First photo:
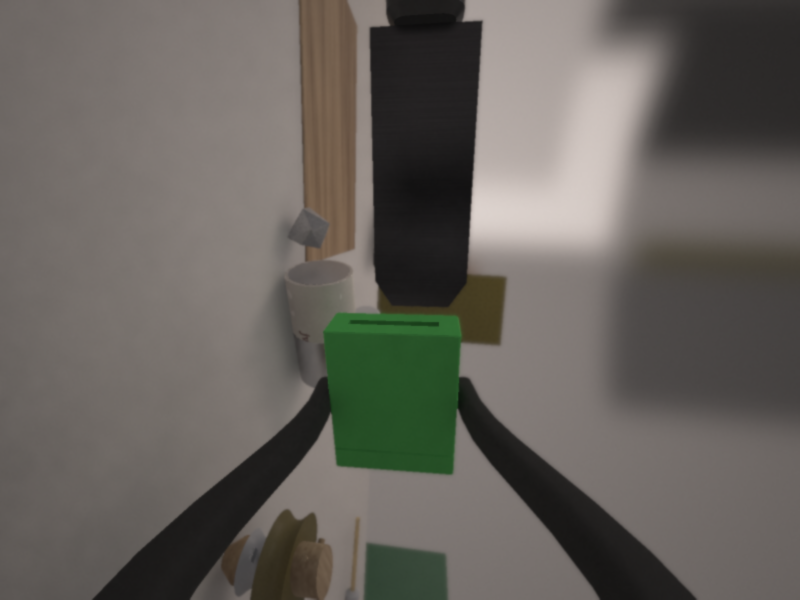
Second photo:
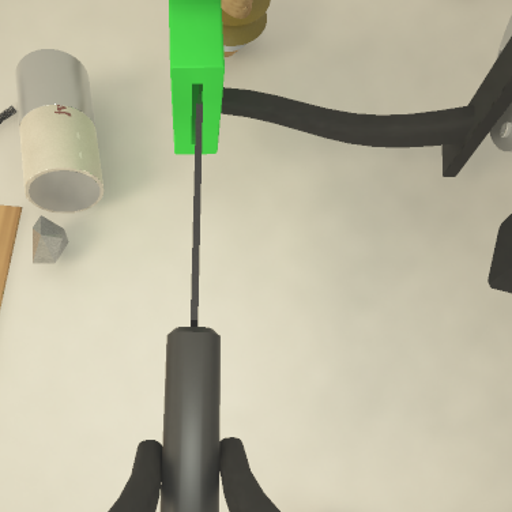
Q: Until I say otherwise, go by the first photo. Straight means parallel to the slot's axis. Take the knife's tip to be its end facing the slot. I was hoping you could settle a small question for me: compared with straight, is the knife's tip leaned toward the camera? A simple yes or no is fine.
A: Yes

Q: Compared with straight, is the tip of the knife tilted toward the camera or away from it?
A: The tip is tilted 3° toward the camera.

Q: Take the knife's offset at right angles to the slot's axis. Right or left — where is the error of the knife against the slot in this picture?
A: Right

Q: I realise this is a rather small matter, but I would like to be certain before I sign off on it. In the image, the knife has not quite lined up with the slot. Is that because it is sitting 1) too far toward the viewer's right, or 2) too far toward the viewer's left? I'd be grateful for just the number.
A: 1

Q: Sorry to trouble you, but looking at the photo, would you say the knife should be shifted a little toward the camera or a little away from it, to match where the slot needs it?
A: away

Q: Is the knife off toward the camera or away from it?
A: toward
